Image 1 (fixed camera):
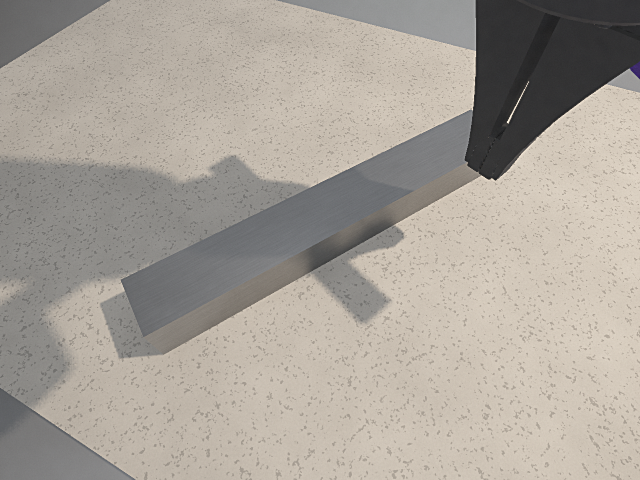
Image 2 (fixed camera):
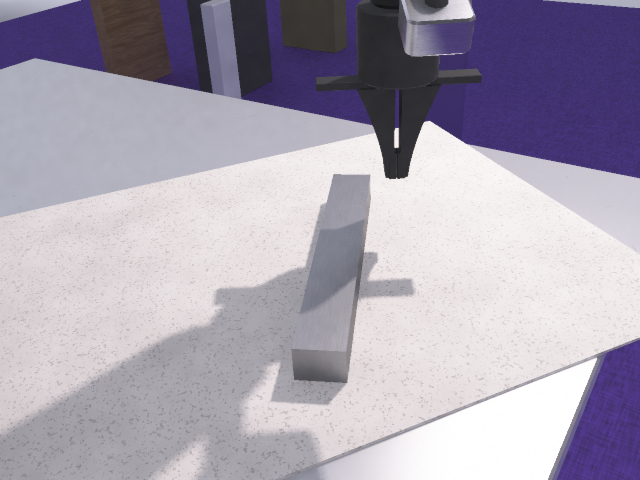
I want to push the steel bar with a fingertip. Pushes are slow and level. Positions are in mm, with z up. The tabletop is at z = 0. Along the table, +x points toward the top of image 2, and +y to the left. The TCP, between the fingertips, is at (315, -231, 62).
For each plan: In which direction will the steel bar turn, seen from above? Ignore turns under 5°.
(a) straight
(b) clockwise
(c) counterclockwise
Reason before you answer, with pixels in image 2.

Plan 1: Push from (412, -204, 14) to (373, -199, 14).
Center of mass: (339, 259)
Path: (358, 175) to (354, 194)
Looking along the push, its line passes 4 mm left of the center of mass.
That leaves almost no lever to turn it.
Answer: a
